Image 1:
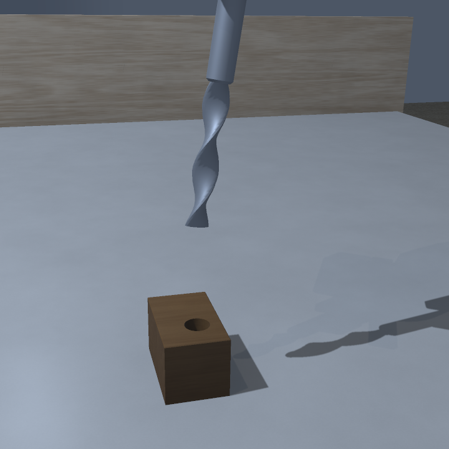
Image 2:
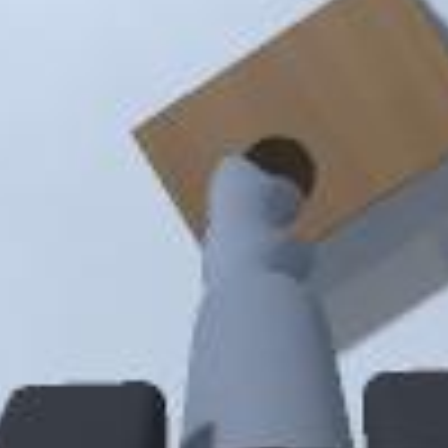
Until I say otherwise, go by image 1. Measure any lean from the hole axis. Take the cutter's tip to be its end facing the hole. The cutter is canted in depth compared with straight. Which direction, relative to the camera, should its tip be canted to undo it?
Away from the camera
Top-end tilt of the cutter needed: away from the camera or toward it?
The top end needs tilting 6° toward the camera.
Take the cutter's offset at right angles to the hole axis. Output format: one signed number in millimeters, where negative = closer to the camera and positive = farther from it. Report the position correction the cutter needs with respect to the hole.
-3.6
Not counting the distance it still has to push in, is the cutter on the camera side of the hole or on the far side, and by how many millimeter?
On the far side, 3.6 mm.
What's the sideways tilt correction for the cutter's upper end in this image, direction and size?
Left, 9°
